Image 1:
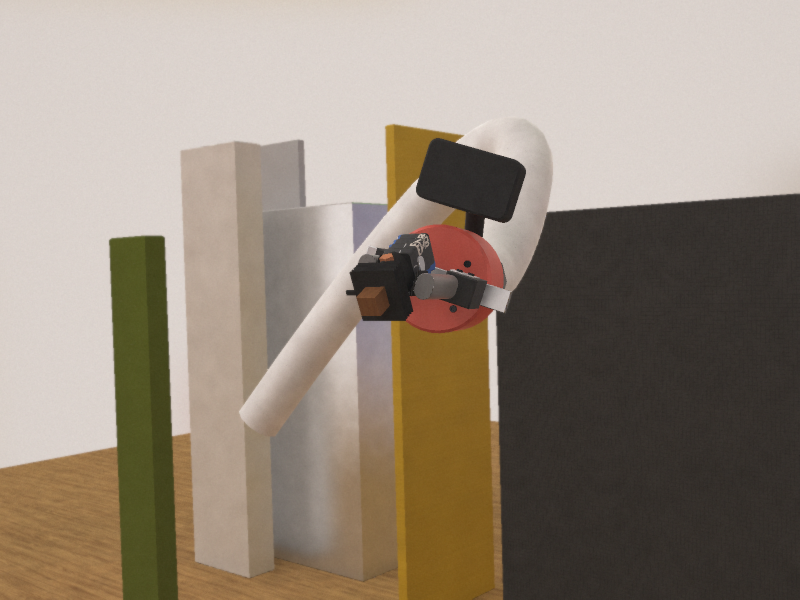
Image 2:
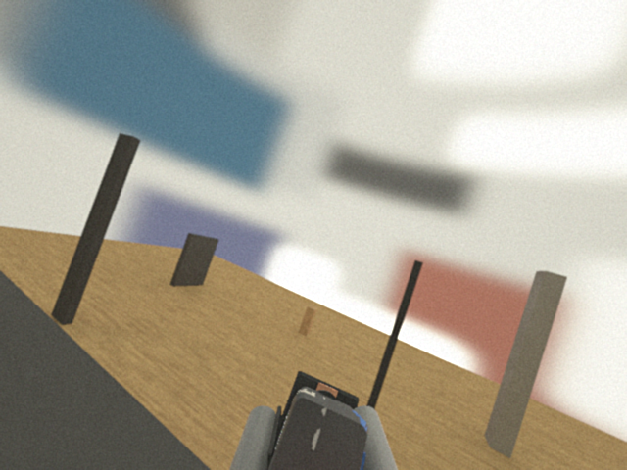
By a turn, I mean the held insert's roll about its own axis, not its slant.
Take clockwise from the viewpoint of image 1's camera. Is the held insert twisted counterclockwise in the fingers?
yes
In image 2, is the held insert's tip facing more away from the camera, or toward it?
away
